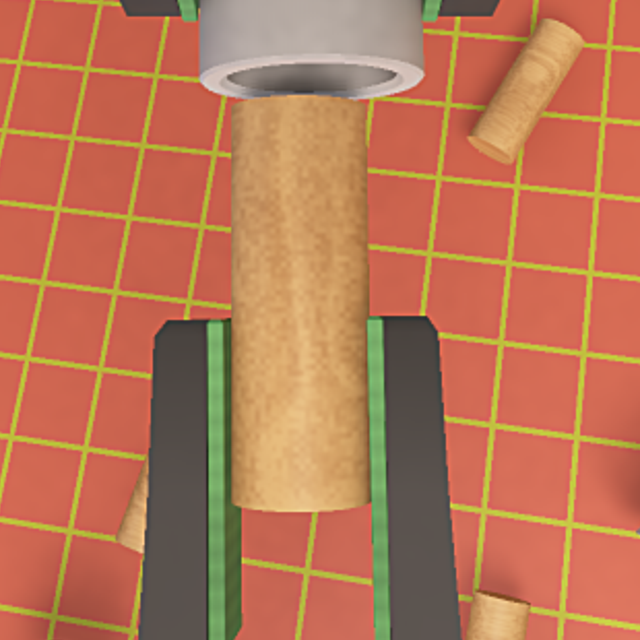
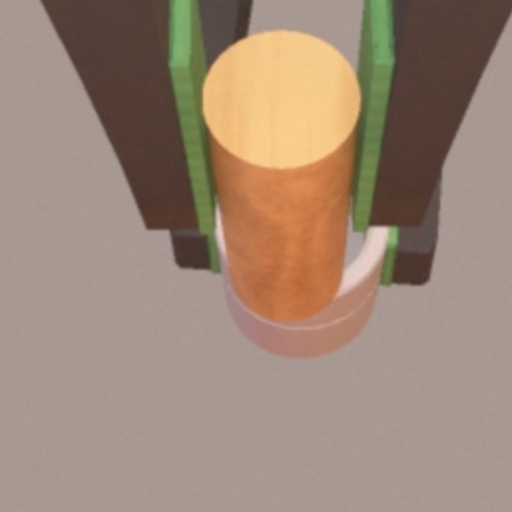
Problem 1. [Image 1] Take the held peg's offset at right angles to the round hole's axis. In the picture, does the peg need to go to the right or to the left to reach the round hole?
It needs to go to the right.
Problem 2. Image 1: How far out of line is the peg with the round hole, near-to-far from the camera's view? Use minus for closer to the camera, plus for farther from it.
+7.7 mm
